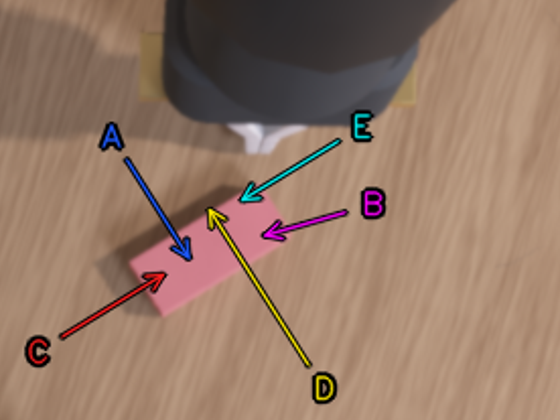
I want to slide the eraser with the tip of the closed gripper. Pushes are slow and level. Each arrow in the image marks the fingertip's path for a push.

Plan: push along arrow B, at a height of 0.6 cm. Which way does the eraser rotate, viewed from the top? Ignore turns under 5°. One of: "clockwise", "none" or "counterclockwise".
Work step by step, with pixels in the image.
The push goes from [345, 212] to [265, 235].
In the image, it goes mostly left.
The center of mass is at [210, 250].
The push's line passes through the center of mass.
Pushing left, through the center of mass, slides it with almost no turn.
Answer: none
